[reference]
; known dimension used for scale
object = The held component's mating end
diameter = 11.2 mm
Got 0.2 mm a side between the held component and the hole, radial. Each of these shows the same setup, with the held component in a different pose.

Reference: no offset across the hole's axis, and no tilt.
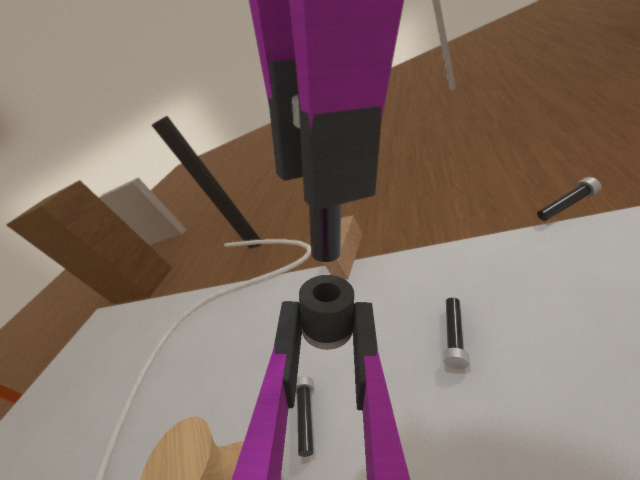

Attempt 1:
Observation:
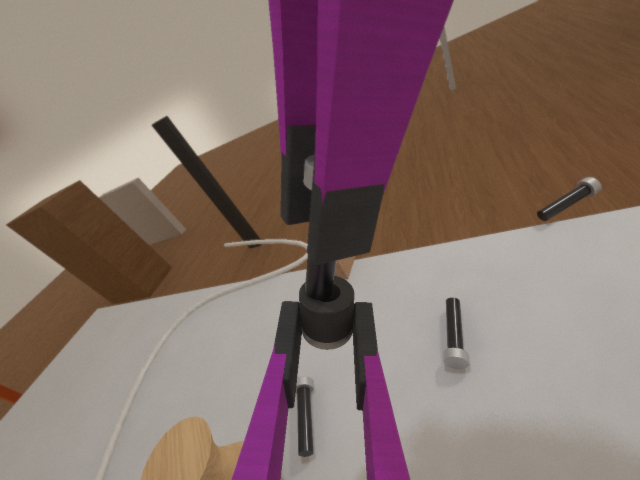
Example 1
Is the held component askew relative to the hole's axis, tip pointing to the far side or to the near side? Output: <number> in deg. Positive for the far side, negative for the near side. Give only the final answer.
+1
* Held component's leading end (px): (318, 290)
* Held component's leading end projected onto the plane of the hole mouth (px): (318, 292)
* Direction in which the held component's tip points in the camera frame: [-0.09, 0.83, 0.56]
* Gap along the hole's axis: 1 mm

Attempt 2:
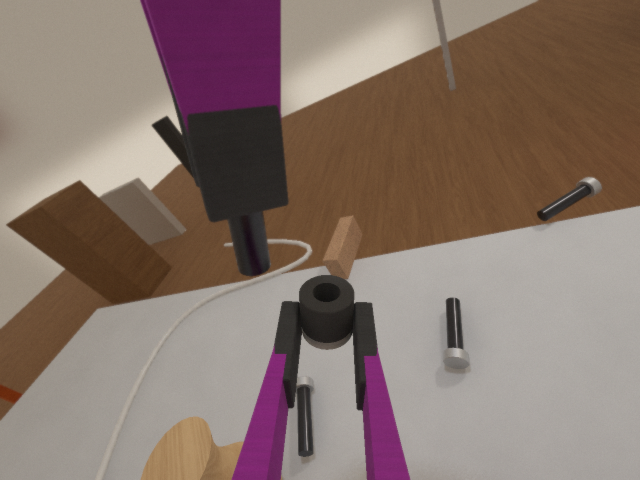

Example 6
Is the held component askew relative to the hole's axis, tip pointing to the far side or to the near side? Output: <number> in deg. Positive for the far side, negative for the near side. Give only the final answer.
0
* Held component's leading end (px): (254, 265)
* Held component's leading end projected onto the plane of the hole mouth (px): (262, 311)
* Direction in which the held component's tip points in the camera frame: [0.02, 0.84, 0.55]
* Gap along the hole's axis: 22 mm

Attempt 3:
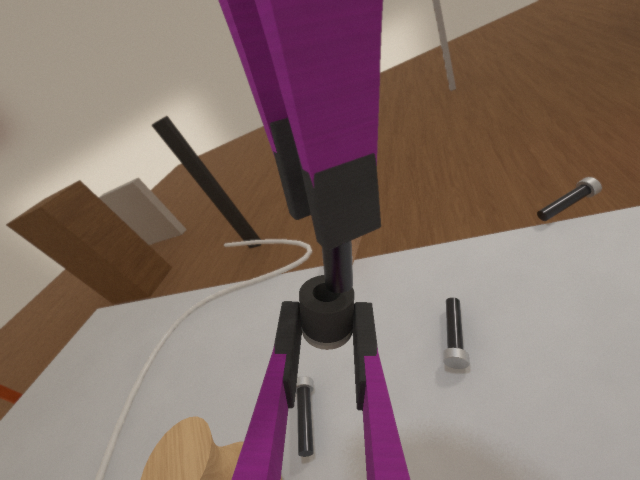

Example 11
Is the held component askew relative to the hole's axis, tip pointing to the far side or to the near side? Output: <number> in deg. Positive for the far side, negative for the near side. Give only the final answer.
-5
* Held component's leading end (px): (339, 284)
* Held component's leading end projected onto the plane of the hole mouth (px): (339, 295)
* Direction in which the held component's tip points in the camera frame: [0.08, 0.88, 0.47]
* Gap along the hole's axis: 6 mm

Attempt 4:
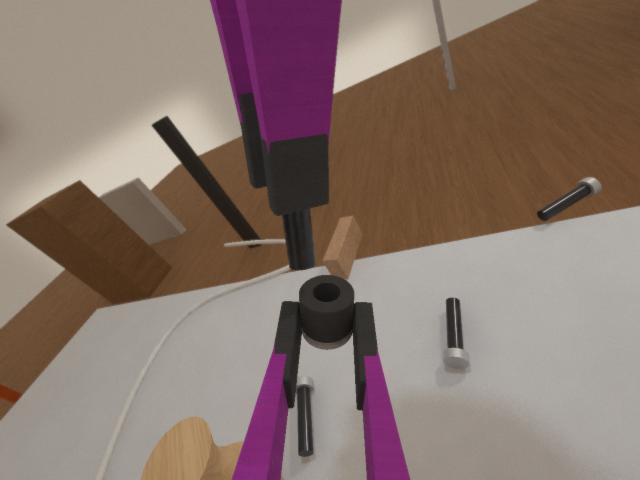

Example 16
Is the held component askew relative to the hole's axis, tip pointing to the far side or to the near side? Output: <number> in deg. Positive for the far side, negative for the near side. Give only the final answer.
-16
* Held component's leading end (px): (302, 264)
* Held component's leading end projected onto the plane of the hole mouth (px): (304, 284)
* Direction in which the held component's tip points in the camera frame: [0.10, 0.95, 0.30]
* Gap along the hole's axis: 11 mm

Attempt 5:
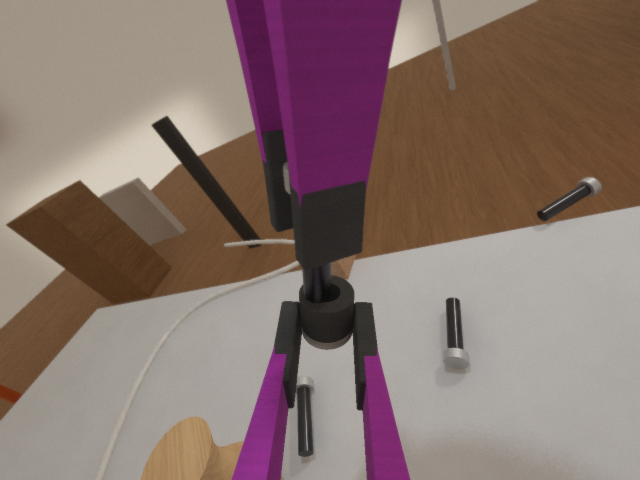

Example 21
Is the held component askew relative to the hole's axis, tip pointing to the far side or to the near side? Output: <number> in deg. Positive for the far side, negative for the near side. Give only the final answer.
+2
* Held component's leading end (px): (317, 293)
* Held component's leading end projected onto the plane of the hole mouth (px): (317, 295)
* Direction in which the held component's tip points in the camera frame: [0.03, 0.82, 0.57]
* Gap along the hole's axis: 1 mm

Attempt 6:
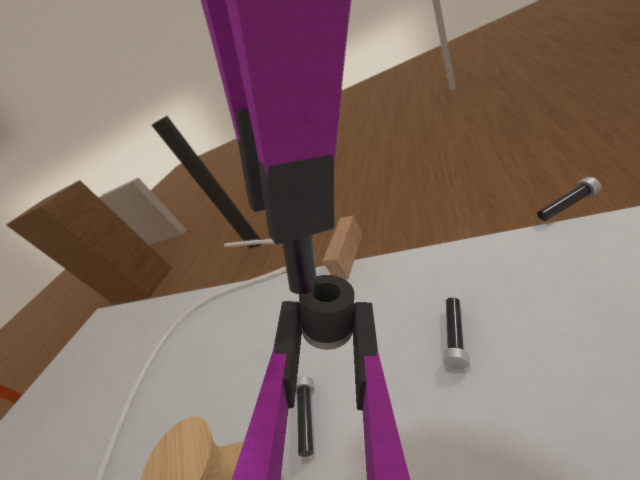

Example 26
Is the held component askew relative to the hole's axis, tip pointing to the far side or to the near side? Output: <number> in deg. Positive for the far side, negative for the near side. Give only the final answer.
-8
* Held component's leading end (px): (303, 285)
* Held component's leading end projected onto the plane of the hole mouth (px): (304, 299)
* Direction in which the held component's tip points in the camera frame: [0.09, 0.90, 0.43]
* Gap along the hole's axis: 7 mm

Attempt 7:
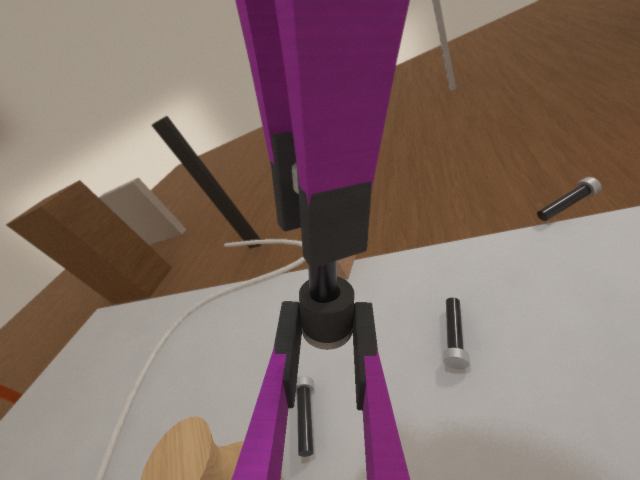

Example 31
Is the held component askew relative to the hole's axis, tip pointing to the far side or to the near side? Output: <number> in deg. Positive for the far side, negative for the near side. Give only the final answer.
0
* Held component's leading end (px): (323, 293)
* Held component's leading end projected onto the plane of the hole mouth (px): (323, 293)
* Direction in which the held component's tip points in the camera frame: [0.02, 0.84, 0.55]
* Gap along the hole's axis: 0 mm
